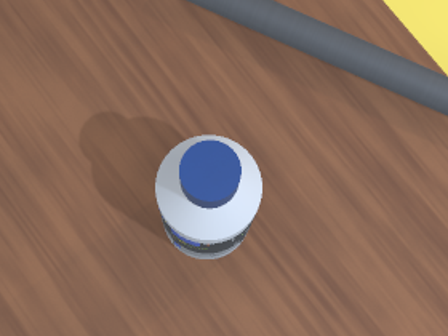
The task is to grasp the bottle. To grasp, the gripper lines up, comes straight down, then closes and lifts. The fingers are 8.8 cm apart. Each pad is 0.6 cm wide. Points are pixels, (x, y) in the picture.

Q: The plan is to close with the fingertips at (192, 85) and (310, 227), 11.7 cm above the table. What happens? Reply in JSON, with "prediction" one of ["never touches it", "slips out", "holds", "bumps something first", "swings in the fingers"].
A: {"prediction": "never touches it"}
